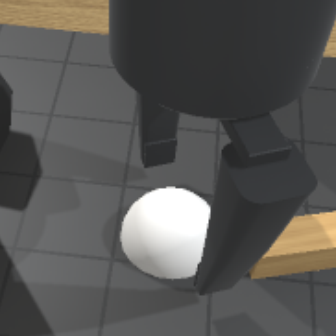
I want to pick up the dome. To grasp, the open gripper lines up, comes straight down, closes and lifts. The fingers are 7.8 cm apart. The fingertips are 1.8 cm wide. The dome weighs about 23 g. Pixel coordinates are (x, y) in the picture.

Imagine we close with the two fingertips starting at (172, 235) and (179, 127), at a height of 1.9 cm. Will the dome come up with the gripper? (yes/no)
no
